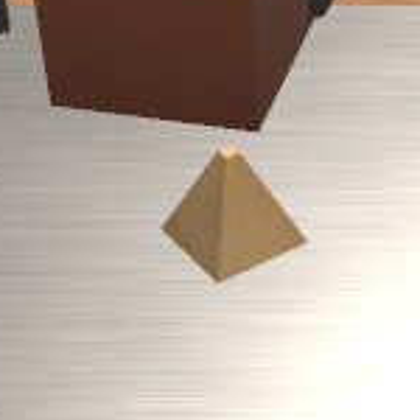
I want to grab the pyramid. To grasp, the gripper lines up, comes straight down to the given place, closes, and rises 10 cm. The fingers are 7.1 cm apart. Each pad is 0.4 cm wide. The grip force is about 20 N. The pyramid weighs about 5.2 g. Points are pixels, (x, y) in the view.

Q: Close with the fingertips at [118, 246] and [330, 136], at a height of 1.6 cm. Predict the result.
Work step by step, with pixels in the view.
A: Way in: clear.
The fingers overlap it by 1.2 cm from their tips.
Width at the pads: 1.4 cm
Once gripped, the pads press on it about 25° from head-on.
Weight: about 5.2 g
Center of mass: [232, 211], 0.0 cm horizontally from the middle of where it's gripped
The pads can hold that.
Answer: It's held firmly, and lifts cleanly.
